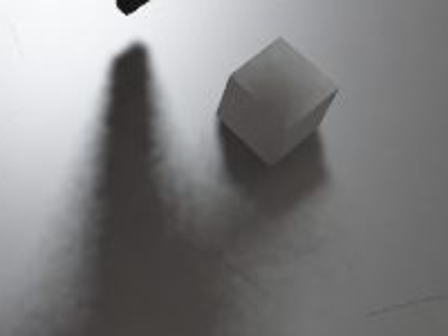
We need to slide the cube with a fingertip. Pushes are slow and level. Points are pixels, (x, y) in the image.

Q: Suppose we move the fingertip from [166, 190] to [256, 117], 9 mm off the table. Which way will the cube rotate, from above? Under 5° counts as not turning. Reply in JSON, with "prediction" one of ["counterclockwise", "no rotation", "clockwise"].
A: {"prediction": "no rotation"}
